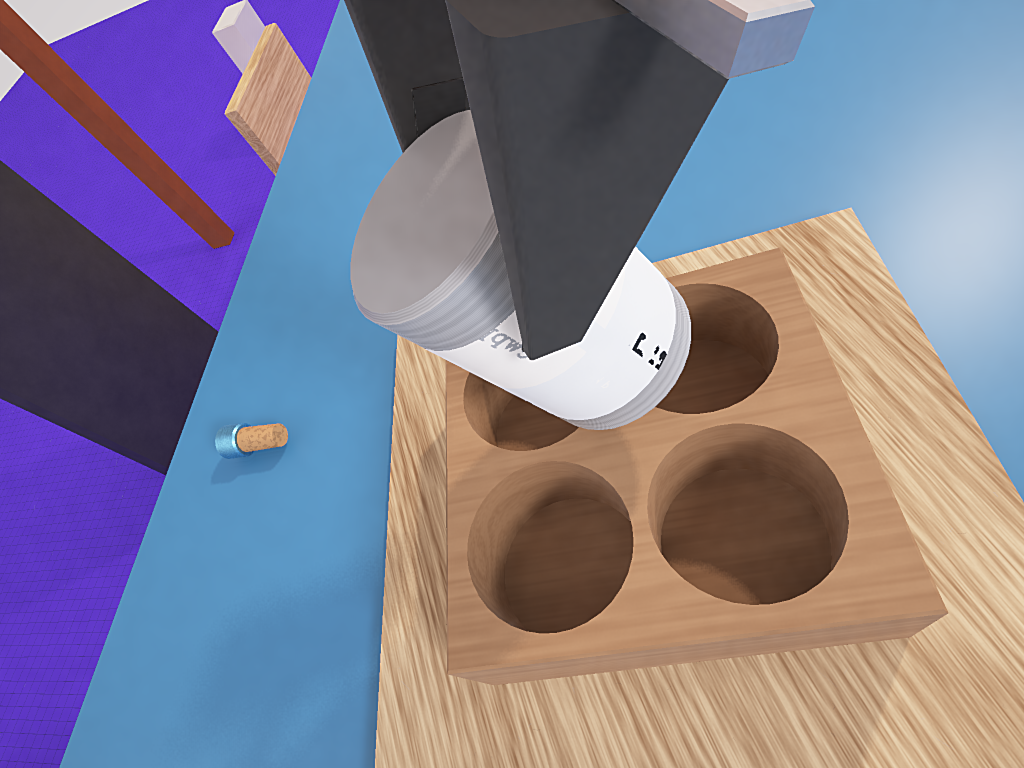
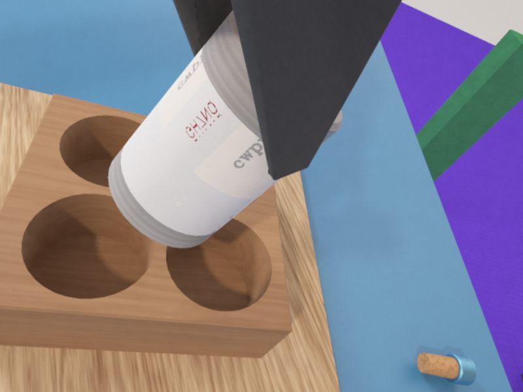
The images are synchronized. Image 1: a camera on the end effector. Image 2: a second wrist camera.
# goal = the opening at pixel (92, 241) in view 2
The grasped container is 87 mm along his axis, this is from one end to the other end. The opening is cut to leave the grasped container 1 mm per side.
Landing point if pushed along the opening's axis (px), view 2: (154, 228)
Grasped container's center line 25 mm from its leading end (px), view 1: (571, 320)
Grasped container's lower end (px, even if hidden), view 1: (613, 351)
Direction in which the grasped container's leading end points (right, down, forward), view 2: [-0.67, 0.55, 0.50]
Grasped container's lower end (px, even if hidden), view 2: (163, 197)
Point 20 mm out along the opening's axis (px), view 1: (689, 312)
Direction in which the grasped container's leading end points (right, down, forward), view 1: [0.63, 0.34, 0.70]
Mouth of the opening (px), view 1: (693, 344)
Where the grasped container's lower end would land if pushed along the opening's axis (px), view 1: (626, 390)
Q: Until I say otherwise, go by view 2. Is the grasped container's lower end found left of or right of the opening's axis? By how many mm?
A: Right, 27 mm
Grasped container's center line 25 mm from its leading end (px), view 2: (194, 166)
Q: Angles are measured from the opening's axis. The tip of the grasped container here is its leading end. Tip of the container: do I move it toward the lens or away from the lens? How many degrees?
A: Away from the lens, 4°
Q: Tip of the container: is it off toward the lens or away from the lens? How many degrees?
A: Toward the lens, 4°
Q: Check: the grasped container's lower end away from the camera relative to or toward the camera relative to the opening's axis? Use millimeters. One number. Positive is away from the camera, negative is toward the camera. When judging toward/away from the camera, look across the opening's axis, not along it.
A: +13
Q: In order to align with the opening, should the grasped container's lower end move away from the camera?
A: No
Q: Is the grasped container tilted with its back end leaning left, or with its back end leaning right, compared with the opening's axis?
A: Right
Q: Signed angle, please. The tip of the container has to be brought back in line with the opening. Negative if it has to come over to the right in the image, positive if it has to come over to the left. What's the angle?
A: -21°
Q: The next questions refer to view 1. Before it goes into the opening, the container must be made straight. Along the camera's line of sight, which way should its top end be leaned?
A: Away from the camera
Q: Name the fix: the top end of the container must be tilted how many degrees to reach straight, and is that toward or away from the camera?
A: 4 degrees away from the camera
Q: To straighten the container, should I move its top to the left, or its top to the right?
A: Top to the right
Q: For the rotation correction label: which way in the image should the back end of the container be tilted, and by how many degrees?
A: Right, 21°
